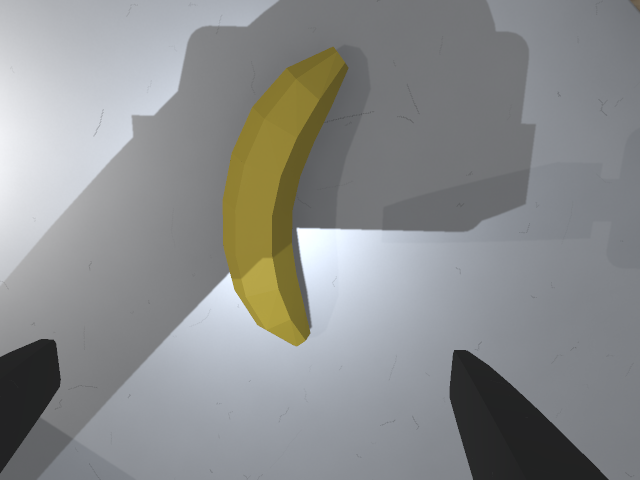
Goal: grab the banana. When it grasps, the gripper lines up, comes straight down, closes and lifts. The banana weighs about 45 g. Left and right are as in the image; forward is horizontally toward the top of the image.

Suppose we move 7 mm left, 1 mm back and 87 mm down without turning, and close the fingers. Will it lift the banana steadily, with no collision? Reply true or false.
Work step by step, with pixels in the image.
Open fingertips: (136, 259) and (390, 266)
Their height above the table: 6 mm
Way in: clear.
The fingers overlap it by 17 mm from their tips.
Width at the pads: 29 mm
Once gripped, the pads press on it about 5° from head-on.
Weight: about 45 g
Center of mass: (272, 206), 27 mm horizontally from the middle of where it's gripped
The pads can hold that.
Answer: true
